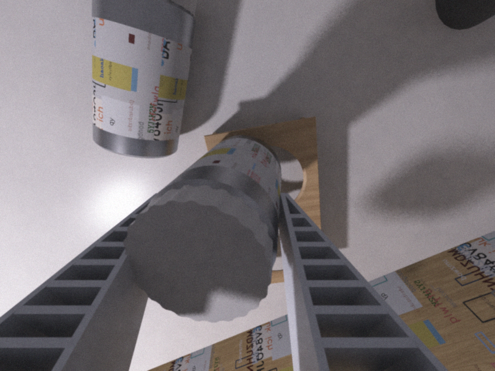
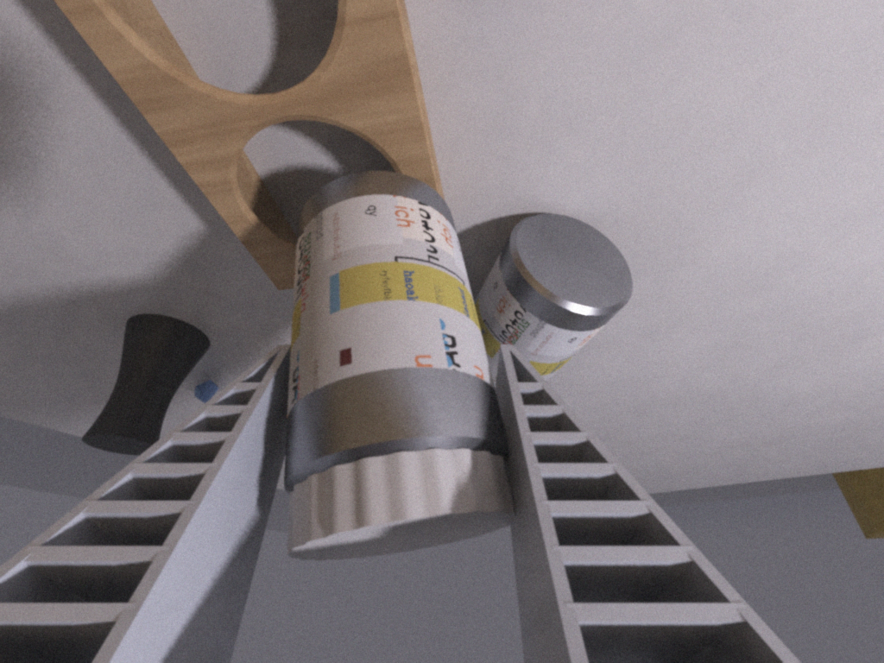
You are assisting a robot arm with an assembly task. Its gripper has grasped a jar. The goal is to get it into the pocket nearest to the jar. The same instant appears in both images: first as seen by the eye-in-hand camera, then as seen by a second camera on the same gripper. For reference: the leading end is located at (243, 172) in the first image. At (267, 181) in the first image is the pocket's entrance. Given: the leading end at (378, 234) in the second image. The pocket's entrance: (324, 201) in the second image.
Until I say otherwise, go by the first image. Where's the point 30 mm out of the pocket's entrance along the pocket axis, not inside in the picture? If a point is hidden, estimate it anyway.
(270, 199)

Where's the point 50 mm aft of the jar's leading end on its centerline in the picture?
(228, 203)

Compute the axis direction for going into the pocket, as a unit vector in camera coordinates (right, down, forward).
[0.00, -0.40, 0.91]

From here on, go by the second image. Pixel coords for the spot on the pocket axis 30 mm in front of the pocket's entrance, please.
(308, 265)

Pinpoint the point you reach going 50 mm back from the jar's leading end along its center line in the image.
(389, 353)

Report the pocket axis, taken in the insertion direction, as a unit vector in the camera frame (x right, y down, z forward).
[0.00, -0.83, 0.56]

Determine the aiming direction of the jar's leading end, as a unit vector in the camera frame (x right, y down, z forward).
[-0.15, -0.83, 0.54]

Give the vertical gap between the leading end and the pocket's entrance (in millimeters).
5.4 mm

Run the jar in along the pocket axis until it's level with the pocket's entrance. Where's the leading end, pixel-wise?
(379, 223)

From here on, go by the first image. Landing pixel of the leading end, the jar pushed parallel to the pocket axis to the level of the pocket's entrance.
(243, 169)

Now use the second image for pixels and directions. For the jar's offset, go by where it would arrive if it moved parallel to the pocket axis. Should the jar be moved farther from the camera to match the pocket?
No

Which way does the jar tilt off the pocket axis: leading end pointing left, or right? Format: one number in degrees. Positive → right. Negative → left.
-9

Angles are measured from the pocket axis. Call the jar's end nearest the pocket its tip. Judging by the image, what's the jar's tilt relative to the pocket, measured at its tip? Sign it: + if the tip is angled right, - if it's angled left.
-9°

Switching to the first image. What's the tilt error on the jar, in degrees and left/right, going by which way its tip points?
9° right

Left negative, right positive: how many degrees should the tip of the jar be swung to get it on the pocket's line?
-9°
